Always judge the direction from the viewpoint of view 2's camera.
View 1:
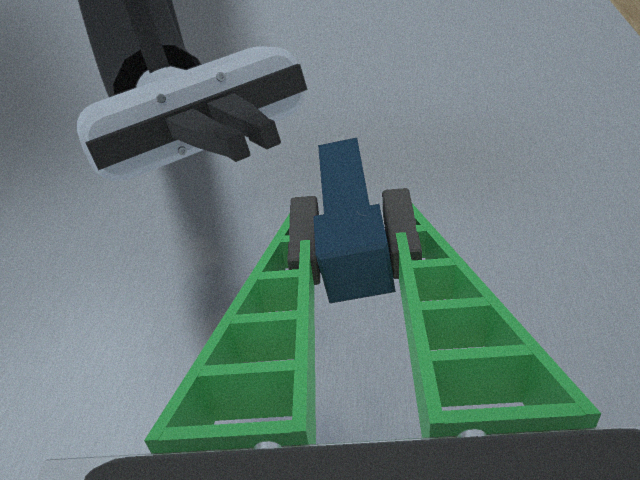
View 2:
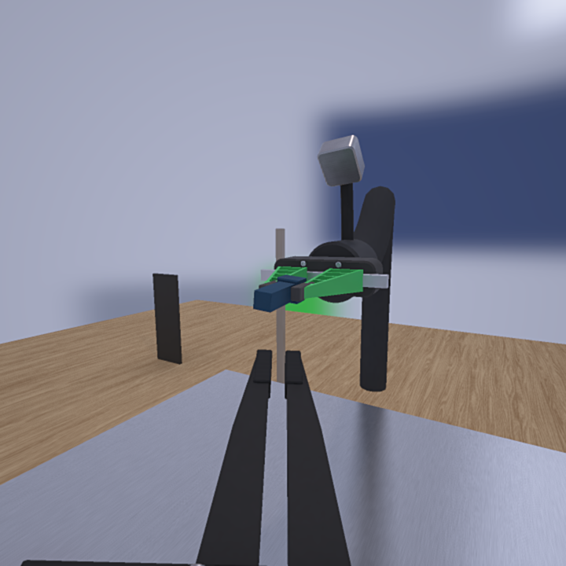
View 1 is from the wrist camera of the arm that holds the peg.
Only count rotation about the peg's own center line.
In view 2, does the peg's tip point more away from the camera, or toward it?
toward
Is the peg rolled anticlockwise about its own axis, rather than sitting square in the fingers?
no
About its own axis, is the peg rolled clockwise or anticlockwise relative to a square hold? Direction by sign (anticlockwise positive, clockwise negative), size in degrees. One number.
-6
